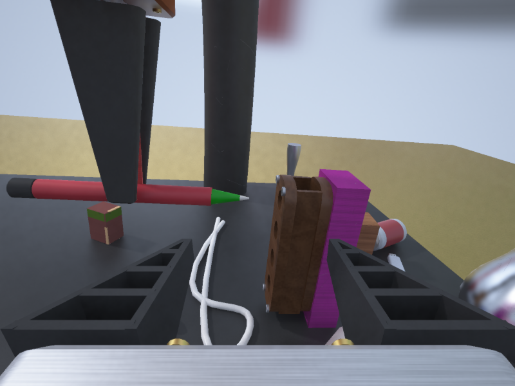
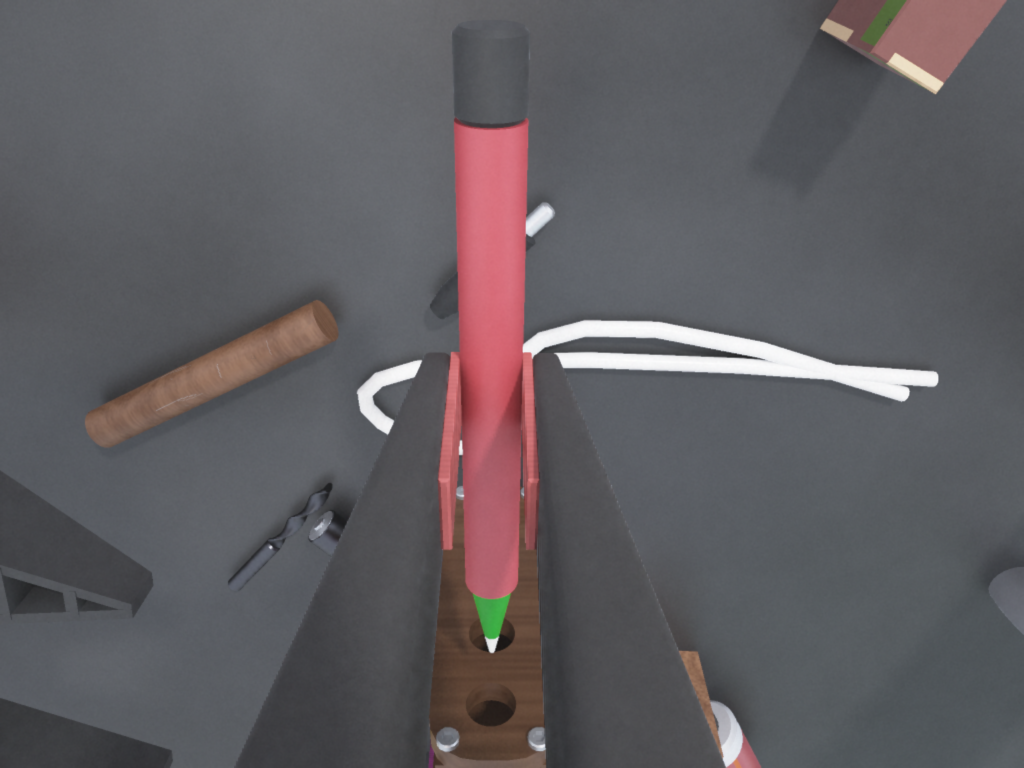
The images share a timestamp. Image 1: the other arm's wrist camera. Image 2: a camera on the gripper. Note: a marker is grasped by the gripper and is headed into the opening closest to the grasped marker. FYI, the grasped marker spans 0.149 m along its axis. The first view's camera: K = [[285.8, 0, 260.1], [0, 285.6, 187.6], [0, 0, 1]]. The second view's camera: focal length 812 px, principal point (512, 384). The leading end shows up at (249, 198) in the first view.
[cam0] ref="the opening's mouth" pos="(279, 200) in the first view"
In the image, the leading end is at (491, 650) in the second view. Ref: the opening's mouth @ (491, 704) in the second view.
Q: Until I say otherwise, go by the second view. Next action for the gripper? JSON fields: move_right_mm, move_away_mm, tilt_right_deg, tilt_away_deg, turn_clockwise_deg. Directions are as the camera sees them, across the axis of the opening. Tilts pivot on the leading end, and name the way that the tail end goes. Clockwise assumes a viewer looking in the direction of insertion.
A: {"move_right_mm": -0.3, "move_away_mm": 0.0, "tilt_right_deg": 0, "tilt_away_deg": 0, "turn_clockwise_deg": 0}
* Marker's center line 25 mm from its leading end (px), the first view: (212, 196)
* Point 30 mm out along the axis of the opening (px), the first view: (236, 198)
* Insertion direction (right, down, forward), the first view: [0.99, 0.05, 0.13]
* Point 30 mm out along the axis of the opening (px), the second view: (490, 628)
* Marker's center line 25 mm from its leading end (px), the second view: (491, 580)
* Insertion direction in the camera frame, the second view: [-0.01, 0.84, 0.53]
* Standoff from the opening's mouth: 21.7 mm
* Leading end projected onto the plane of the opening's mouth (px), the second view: (492, 704)
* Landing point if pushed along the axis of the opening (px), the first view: (279, 199)
